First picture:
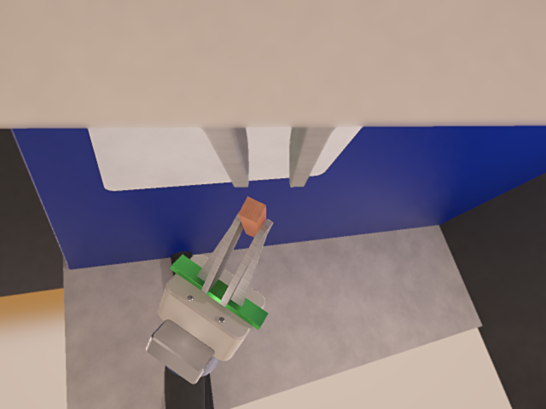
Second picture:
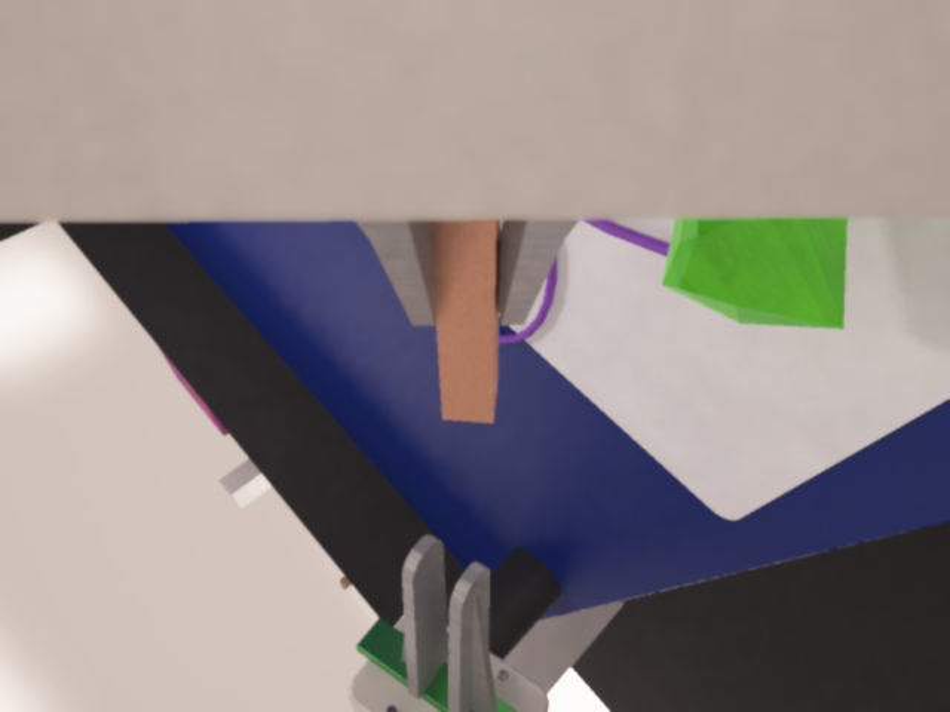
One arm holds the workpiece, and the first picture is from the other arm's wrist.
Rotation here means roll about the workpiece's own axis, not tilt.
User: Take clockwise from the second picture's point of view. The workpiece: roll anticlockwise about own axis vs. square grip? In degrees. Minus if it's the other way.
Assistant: -7
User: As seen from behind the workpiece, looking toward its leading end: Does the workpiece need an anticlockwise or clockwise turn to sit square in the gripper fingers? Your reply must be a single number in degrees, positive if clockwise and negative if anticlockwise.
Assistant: -7
